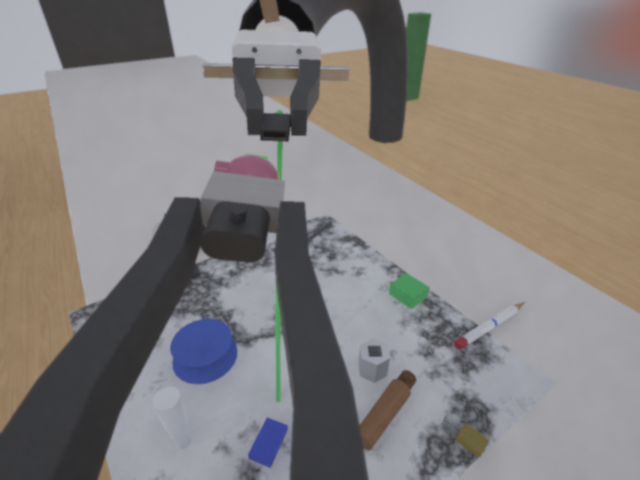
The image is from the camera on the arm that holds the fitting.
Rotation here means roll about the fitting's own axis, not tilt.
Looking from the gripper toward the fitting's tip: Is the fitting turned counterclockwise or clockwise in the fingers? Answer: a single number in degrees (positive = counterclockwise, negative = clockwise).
-7
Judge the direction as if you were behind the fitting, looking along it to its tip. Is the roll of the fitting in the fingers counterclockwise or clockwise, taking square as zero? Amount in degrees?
clockwise, 7°
